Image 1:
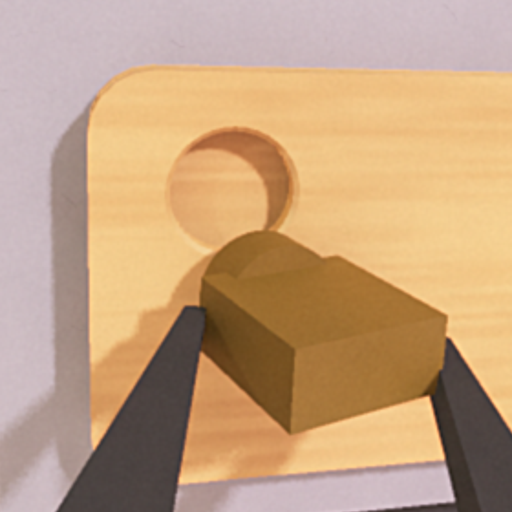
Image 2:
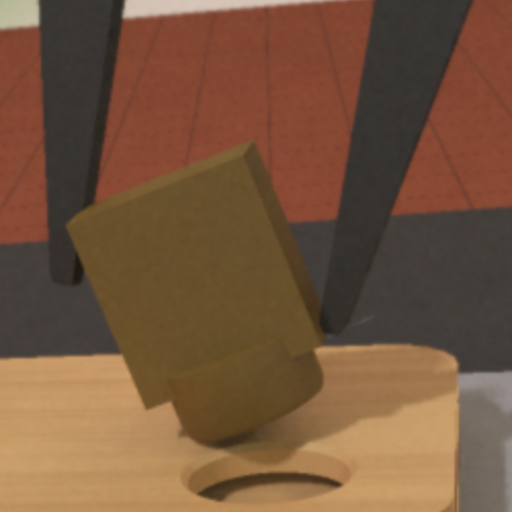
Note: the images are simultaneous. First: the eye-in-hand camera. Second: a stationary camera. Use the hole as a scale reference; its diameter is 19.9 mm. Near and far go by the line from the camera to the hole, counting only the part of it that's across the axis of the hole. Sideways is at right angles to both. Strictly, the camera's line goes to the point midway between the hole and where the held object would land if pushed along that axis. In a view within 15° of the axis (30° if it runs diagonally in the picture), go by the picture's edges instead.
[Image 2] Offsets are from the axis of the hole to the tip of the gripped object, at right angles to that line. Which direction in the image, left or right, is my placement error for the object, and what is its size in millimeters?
Left, 1.0 mm
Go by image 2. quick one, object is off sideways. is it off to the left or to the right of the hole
to the left
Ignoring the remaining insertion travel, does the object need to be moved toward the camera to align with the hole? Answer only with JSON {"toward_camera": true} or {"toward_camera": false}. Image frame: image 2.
{"toward_camera": true}
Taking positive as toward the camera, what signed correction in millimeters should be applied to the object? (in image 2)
+14.8 mm
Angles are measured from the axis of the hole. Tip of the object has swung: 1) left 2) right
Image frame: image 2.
2
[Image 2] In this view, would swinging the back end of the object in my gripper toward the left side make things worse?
Yes
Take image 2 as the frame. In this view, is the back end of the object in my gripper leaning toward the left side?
Yes
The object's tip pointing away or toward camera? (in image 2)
toward
